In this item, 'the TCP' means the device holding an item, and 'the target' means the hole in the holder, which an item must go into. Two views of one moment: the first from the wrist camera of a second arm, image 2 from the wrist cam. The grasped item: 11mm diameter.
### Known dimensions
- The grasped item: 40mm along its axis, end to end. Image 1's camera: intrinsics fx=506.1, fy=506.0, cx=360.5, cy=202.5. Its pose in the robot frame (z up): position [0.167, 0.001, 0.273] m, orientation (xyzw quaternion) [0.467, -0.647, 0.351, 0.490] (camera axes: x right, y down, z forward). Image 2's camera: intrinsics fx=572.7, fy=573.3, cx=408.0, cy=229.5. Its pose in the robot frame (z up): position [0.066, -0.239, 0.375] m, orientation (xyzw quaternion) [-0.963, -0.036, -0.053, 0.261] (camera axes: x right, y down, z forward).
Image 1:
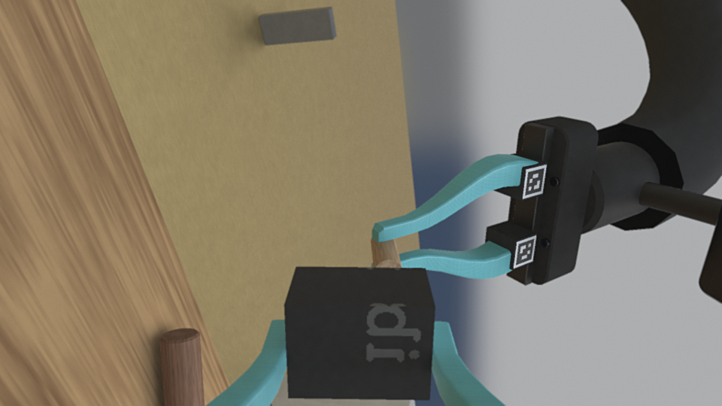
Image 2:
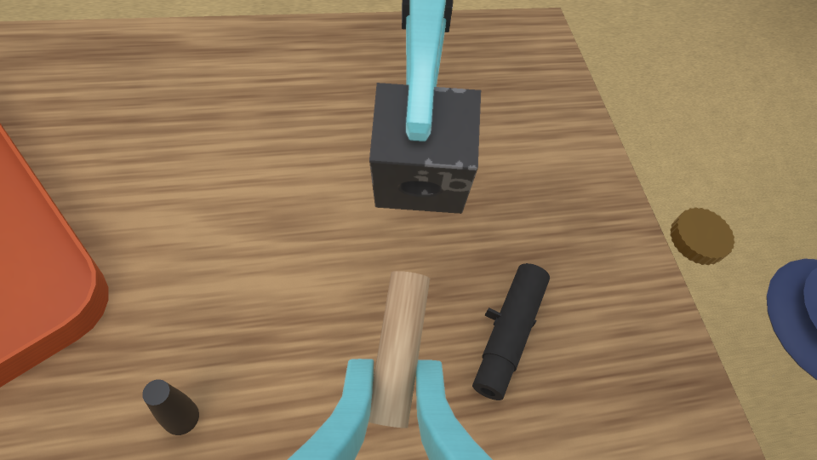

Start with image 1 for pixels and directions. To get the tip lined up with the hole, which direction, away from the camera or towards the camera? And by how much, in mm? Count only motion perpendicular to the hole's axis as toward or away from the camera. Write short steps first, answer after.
Image 1: tip at [388, 273], hole at [364, 309]
Image 2: tip at [410, 275], hole at [420, 189]
Let g be the gap along the axis, d the offset away from image 1's camera, and s the offset to the right in image 1
s ≈ 8.9 mm
In image 1 it looks 13.4 mm out along the axis: 0.5 g - 0.87 d + 0.05 s = 13.4
In image 2 it looks 24.3 mm out along the axis: 0.94 g - 0.02 d - 0.34 s = 24.3
Solving: g = 29.1 mm, d = 1.8 mm
Answer: towards, 1.8 mm
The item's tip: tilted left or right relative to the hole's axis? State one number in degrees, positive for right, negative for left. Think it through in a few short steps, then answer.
Tip at [388, 273]
30 mm back along its center line: [384, 248]
If it were straight, that would be at [385, 243]
The difference has a component of 2.0 px left
At about 2.29 px/mm, that's 2.0 / 2.29 = 0.9 mm
Its back end leans asin(0.9 / 30) = 2° that way, so its tip points right
Answer: 2
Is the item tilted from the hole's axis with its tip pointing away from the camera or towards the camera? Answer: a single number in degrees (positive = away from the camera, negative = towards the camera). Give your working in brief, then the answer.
Tip at [388, 273]
30 mm back along its center line: [384, 248]
If it were straight, that would be at [385, 243]
The difference has a component of 5.3 px away from the camera
At about 2.12 px/mm, that's 5.3 / 2.12 = 2.5 mm
Its back end leans asin(2.5 / 30) = 5° that way, so its tip points towards the camera
Answer: -5
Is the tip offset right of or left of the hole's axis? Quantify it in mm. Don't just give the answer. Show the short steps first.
Tip at [388, 273], hole at [364, 309]
Gap along the axis ≈ 29.1 mm
Pushed straight in, it lands at [392, 313]
Its miss has a component of 27.4 px right
Scale that way ≈ 3.08 px/mm
Offset = 27.4 / 3.08 = 8.9 mm
Answer: right, 8.9 mm
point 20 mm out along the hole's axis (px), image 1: [365, 281]
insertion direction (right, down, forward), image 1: [-0.01, 0.31, -0.95]
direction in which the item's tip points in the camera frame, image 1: [0.01, 0.23, -0.97]
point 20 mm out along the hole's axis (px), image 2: [416, 252]
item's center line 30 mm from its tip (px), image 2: [393, 385]
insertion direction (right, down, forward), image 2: [0.07, -0.96, 0.28]
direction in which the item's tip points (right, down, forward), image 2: [0.16, -0.96, 0.25]
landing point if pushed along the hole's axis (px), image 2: [417, 178]
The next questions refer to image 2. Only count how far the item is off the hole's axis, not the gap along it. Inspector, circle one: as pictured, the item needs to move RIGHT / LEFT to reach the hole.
Right
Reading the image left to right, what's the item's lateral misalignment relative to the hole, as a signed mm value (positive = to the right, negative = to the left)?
-1.1 mm
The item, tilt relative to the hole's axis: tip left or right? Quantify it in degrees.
right, 5°
